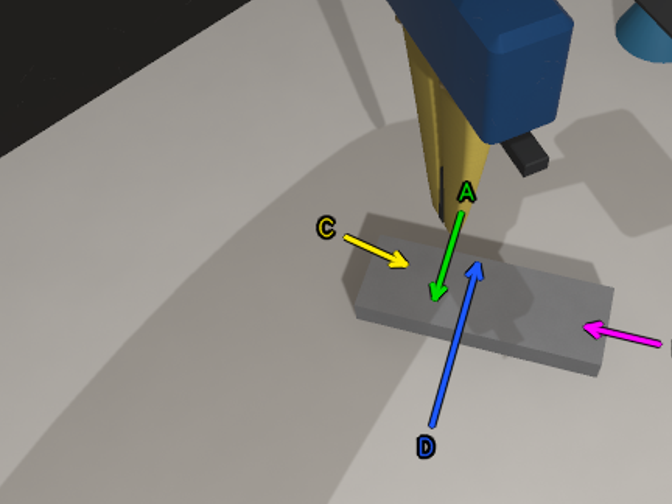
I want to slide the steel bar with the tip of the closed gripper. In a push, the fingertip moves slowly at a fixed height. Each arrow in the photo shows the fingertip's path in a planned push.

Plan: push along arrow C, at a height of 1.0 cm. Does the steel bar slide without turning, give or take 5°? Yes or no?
Yes
